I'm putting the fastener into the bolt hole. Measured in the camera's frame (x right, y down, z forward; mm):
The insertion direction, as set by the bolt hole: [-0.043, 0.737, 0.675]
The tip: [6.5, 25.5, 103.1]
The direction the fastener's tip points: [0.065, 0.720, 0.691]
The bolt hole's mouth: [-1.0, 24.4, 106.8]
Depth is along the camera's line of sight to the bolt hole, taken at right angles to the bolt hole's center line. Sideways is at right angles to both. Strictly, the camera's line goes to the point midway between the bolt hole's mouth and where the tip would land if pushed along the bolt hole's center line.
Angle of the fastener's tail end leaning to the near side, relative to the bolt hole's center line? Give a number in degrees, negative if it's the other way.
2.0

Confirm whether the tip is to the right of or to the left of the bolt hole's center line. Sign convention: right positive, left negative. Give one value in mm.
7.7

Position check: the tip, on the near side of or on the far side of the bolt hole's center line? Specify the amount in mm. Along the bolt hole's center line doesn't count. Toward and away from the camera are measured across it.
near side, 2.6 mm

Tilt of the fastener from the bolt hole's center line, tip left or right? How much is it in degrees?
right, 6.0 degrees
